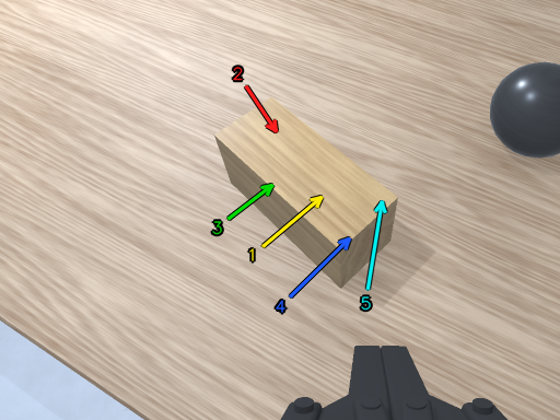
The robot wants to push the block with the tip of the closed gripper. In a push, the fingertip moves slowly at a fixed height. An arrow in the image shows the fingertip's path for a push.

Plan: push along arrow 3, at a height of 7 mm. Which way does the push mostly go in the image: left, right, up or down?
right

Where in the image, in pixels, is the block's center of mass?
(304, 189)

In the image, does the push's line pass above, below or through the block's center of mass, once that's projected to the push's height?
Above it

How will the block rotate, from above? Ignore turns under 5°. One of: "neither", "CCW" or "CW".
CW
